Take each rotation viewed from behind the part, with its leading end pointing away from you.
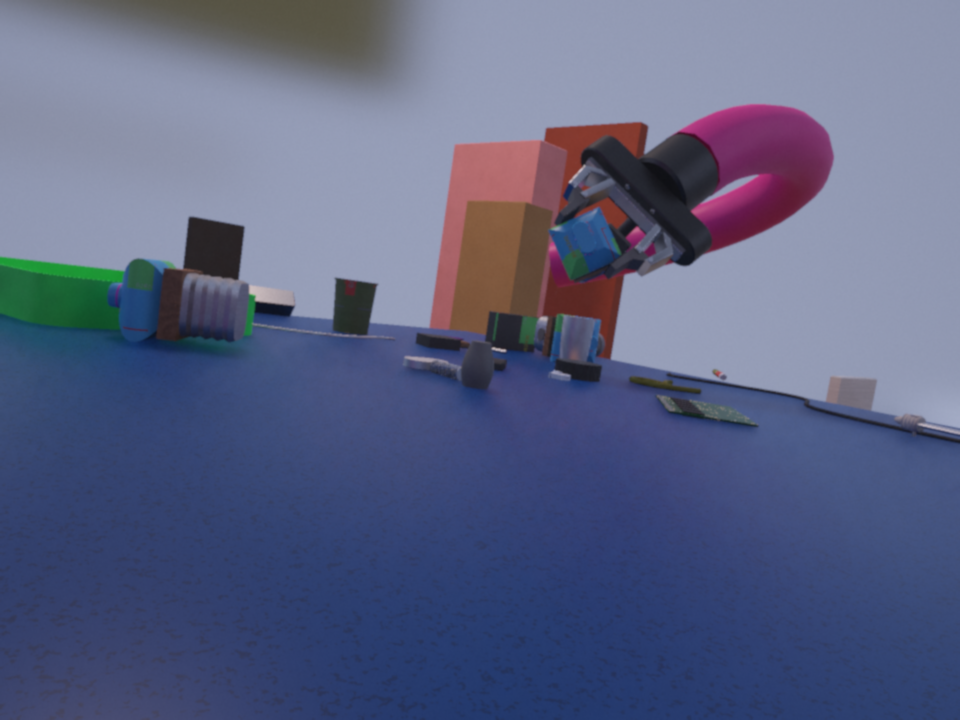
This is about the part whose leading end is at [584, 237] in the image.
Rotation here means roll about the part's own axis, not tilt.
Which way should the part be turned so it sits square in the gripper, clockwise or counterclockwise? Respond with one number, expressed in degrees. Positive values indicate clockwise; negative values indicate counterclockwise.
19
